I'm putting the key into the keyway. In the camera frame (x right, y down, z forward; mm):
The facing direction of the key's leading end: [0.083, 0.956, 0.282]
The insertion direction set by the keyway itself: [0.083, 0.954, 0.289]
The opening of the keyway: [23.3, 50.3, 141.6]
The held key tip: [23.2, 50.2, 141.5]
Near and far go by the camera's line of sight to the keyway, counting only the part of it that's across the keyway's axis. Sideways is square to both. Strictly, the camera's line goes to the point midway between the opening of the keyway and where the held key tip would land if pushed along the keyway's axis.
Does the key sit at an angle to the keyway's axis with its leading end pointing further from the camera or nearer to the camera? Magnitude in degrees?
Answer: 0°

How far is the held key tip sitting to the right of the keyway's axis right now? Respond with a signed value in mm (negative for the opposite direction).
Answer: 0.0

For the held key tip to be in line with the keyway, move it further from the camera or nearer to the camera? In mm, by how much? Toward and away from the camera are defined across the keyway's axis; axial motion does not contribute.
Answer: further, 0.1 mm
